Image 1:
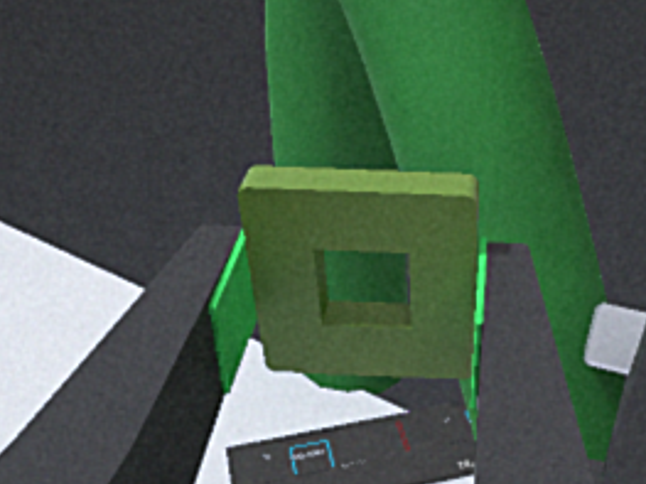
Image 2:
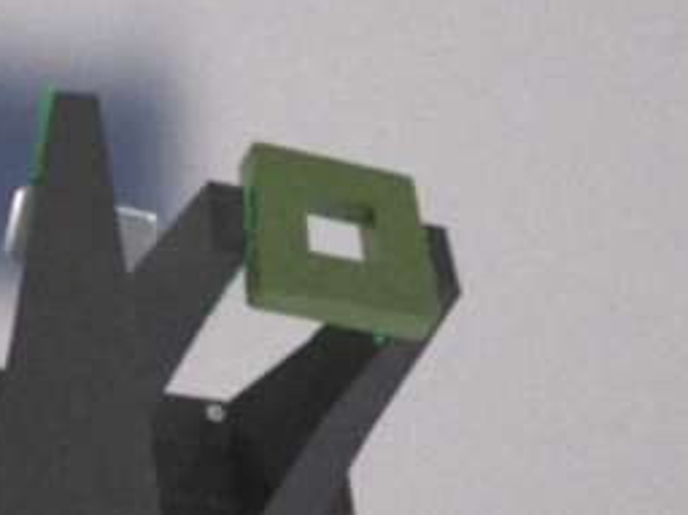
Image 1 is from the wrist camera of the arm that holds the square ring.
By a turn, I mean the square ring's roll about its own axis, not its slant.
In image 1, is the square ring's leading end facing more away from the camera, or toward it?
Away
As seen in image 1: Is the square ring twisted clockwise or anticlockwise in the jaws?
Anticlockwise
